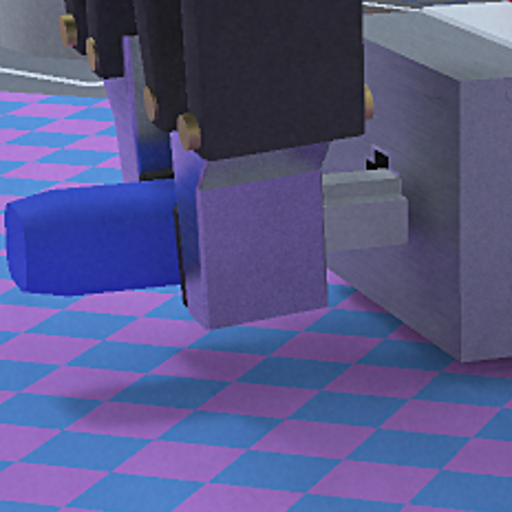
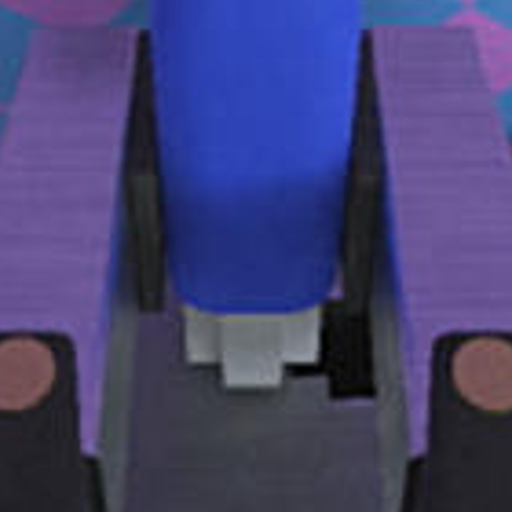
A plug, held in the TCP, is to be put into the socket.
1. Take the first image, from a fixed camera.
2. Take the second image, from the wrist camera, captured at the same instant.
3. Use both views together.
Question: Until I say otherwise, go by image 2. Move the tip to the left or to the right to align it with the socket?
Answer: Right
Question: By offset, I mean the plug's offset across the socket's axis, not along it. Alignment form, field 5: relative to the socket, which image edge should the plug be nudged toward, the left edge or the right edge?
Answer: Right edge
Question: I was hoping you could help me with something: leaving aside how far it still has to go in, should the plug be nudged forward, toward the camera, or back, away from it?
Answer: back
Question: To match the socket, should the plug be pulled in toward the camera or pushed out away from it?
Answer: Pushed out
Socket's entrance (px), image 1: (381,191)
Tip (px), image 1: (394,210)
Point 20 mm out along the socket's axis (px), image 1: (251,204)
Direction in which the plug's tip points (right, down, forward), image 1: [0.91, -0.12, 0.40]
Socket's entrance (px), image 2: (353,335)
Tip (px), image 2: (252,327)
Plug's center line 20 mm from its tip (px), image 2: (253,211)
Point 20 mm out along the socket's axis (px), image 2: (366,221)
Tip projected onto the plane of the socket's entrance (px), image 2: (252,336)
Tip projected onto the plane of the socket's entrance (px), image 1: (405,208)
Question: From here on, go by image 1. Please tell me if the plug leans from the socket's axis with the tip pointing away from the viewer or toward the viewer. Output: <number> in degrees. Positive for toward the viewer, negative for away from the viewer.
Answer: 0
